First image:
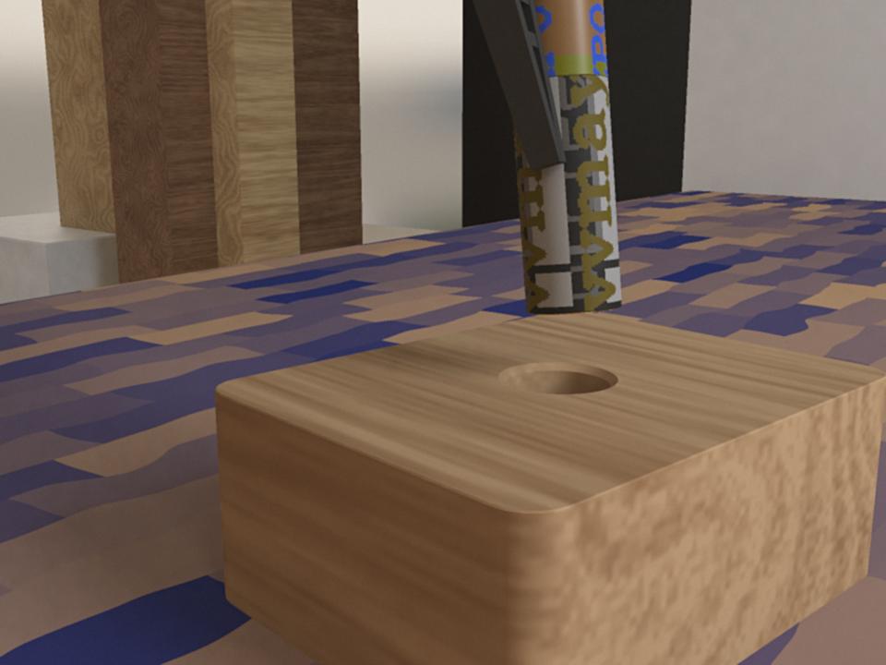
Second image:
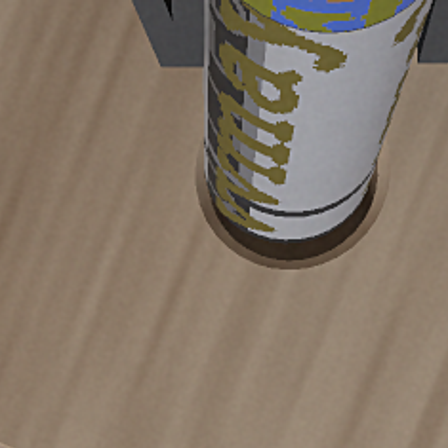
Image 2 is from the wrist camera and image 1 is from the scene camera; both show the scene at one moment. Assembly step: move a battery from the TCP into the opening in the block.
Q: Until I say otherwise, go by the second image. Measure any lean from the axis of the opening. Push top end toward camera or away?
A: toward
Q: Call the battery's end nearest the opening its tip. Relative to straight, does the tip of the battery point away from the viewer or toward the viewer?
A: toward
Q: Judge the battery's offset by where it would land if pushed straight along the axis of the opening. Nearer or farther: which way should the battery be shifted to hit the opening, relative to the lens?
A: Farther
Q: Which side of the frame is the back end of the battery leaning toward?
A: Right
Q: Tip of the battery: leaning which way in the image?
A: Left
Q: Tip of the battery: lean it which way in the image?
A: Right
